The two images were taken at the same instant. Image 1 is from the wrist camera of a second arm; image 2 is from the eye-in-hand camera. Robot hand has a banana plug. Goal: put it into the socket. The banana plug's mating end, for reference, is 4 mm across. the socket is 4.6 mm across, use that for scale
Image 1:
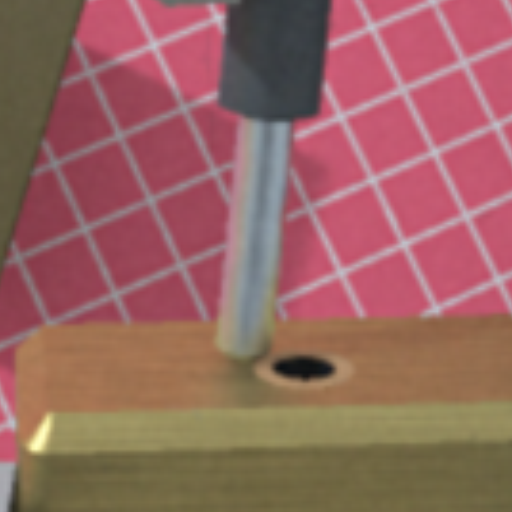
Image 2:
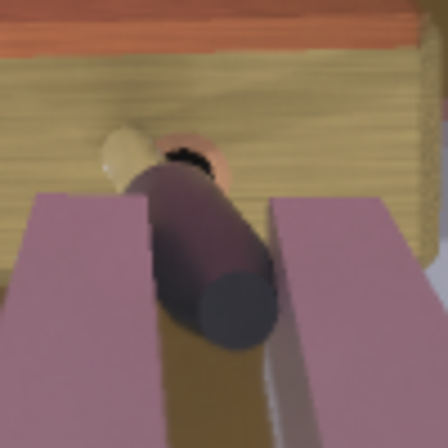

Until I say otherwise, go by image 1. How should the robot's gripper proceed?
Tilt the banana plug's rear end 4.6° left and 4.5° closer to the camera, pivoting on its tip. Move the banana plug 4.3 mm right and 1.6 mm closer to the camera. Then slide it straight in.
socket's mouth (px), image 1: (303, 368)
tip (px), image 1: (243, 354)
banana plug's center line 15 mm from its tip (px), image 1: (264, 149)
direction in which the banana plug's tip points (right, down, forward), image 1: [-0.09, 0.98, 0.20]
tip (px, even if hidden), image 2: (126, 153)
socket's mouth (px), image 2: (182, 179)
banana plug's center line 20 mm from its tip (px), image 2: (177, 224)
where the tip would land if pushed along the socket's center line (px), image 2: (126, 151)
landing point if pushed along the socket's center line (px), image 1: (243, 358)
